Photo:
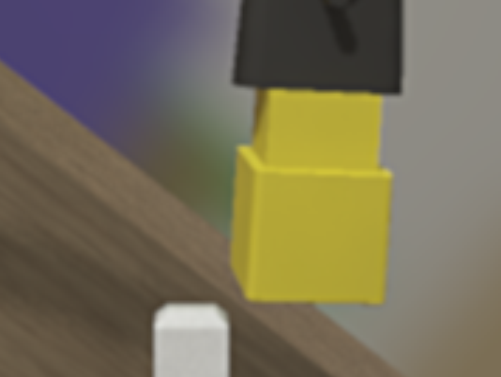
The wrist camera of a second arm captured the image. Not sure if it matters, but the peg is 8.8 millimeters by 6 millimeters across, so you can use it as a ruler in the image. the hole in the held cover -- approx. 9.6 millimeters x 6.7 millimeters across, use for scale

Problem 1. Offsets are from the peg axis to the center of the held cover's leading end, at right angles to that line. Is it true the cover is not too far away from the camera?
No
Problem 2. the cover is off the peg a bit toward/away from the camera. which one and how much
away, 6.6 mm
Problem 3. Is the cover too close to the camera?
No.
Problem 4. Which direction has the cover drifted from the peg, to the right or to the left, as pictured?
It has drifted to the right.
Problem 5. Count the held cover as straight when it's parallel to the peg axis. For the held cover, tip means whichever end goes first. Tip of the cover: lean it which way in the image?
Right
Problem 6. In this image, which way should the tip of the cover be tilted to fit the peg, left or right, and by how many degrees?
Right, 4 degrees
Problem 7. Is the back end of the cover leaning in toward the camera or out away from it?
toward
